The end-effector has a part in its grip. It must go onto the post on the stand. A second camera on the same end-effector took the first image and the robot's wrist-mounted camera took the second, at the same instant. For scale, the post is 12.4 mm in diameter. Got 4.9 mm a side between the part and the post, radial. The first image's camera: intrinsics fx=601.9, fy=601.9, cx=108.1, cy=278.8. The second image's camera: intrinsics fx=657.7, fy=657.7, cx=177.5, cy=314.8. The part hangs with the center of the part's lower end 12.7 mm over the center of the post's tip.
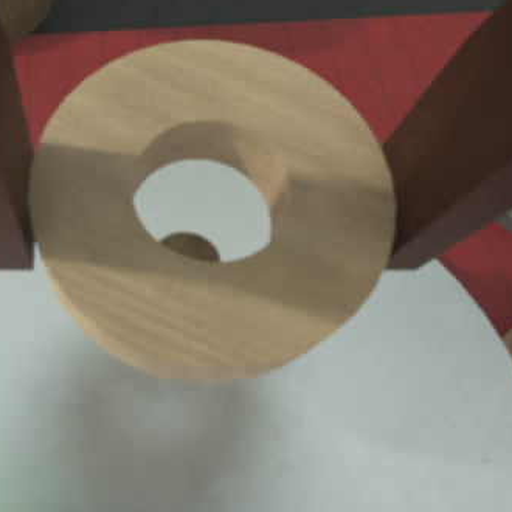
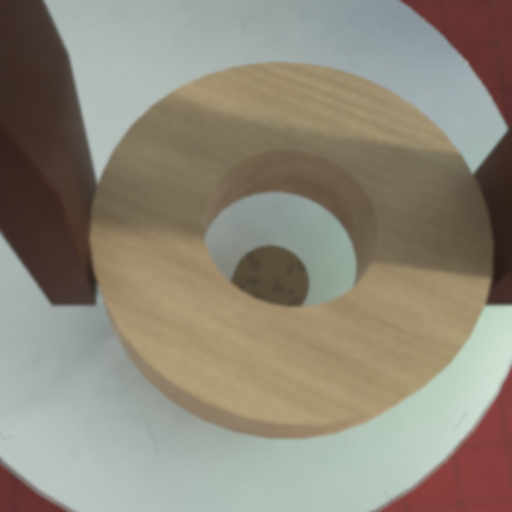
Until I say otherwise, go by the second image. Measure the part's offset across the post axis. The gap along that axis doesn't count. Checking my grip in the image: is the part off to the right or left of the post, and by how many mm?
Left, 0.9 mm
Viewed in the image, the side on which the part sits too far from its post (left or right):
Left
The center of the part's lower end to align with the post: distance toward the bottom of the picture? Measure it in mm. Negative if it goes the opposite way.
0.2
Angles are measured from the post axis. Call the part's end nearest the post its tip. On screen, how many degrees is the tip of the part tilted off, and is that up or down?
9°, down
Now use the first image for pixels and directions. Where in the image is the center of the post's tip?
[185, 261]
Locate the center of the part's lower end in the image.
[199, 221]
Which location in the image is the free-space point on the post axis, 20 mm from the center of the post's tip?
[199, 192]
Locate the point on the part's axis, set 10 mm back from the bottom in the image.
[209, 191]
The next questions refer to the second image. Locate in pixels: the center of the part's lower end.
[278, 260]
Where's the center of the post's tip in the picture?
[271, 282]
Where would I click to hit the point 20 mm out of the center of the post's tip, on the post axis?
[293, 247]
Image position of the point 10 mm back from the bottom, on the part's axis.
[289, 228]
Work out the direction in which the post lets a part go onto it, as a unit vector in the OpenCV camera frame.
[-0.01, 0.18, 0.98]
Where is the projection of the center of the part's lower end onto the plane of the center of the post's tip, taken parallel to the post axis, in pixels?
[265, 281]
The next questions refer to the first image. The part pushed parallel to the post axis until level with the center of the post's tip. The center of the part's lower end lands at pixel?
[190, 262]
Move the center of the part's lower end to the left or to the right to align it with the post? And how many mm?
left, 0.9 mm
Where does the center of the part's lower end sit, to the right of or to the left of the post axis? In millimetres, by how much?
right, 0.9 mm
